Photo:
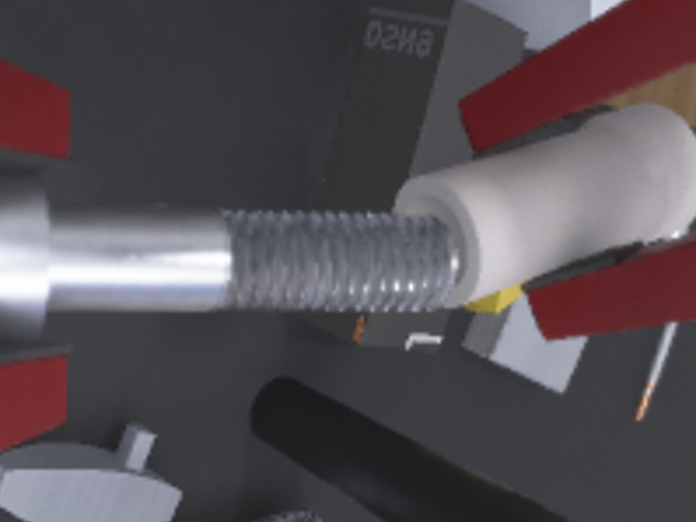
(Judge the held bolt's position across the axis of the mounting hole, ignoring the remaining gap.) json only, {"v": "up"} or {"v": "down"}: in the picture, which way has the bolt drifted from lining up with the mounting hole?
{"v": "down"}
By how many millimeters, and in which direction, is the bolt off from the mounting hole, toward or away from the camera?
5 mm toward the camera
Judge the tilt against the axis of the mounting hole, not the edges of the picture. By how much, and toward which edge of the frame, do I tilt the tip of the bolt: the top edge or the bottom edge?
17° toward the top edge
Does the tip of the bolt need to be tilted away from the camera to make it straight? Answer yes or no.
yes
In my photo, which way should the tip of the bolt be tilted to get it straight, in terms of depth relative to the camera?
Away from the camera
